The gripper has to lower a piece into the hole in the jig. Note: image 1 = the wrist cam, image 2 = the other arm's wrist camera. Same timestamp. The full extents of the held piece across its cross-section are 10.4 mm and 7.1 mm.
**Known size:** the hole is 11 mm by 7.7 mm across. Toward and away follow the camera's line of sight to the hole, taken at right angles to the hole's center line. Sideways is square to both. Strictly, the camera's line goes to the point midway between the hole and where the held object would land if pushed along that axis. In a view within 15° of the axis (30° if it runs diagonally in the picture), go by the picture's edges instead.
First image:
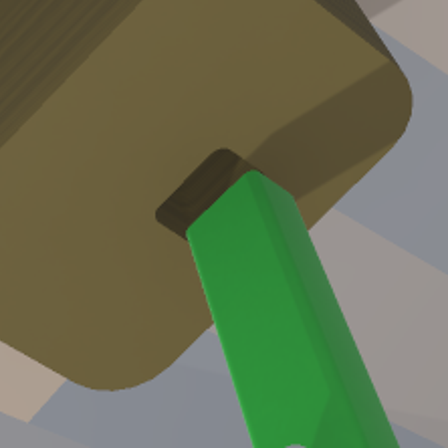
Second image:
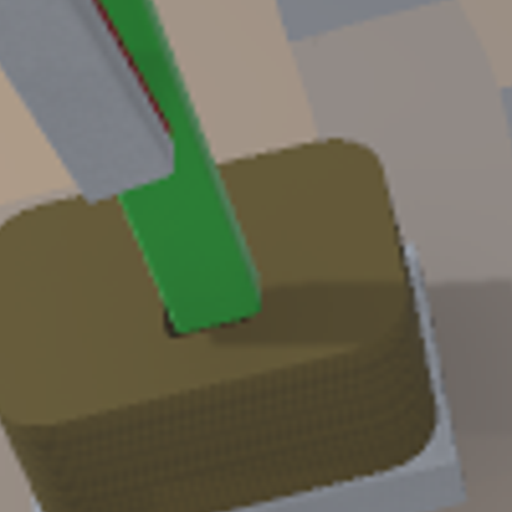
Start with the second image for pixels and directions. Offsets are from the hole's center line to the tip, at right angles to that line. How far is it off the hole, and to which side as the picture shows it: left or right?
1 mm to the right
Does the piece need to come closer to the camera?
No.
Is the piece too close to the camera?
Yes.
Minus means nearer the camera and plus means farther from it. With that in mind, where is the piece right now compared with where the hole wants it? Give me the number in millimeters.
-2 mm
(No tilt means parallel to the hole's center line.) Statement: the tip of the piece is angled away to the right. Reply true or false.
true
